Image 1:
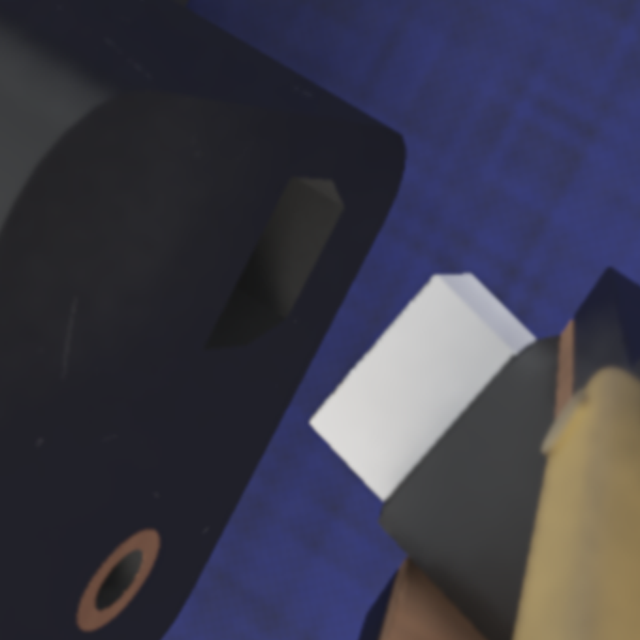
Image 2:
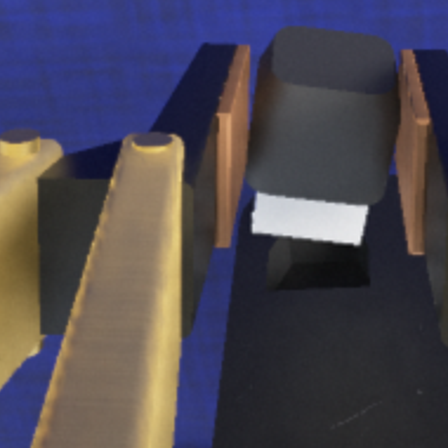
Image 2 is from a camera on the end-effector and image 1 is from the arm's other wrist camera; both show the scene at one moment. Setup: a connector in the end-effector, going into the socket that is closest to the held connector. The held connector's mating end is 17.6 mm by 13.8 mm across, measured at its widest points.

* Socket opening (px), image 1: [282, 263]
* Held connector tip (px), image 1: [402, 344]
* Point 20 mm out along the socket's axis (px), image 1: [453, 371]
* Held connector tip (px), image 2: [307, 206]
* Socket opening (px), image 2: [318, 255]
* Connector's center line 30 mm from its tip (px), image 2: [332, 68]
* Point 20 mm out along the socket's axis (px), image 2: [306, 174]
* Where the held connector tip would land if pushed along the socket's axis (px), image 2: [316, 268]
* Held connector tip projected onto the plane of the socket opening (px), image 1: [269, 260]
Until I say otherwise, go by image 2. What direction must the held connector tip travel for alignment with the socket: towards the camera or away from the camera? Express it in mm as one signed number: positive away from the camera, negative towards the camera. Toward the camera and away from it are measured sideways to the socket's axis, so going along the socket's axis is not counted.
2.8
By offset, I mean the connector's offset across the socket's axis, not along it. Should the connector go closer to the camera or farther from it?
Farther
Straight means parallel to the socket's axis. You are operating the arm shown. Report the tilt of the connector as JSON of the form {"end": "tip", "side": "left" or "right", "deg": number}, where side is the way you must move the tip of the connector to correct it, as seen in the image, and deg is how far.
{"end": "tip", "side": "right", "deg": 13}
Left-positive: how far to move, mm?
-0.7 mm
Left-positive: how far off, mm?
0.7 mm
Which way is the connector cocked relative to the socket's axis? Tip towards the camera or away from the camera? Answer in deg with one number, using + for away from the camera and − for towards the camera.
2
